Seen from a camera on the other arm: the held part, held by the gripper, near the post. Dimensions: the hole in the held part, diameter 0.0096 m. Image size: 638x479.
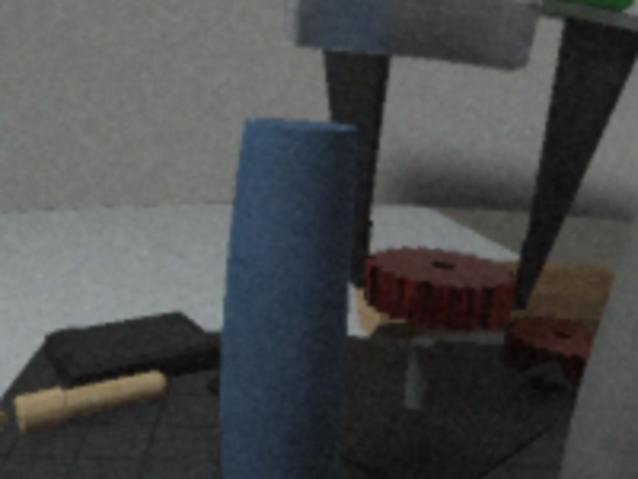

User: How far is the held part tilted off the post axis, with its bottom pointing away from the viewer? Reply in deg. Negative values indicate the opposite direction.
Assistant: 0.0

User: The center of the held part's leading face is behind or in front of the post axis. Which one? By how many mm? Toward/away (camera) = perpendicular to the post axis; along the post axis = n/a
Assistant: Unclear from this view: somewhere between 12 mm in front and 3 mm behind. A closer look or another angle would help.

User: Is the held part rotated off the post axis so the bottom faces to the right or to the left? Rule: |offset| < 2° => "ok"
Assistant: ok

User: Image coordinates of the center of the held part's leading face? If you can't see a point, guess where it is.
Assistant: [437, 305]

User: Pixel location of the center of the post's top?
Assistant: [423, 341]

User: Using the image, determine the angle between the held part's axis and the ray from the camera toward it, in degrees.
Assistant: 72.6°

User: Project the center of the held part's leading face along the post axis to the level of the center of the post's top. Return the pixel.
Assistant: [432, 342]

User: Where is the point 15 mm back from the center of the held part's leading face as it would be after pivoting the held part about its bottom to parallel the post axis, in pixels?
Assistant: [442, 266]
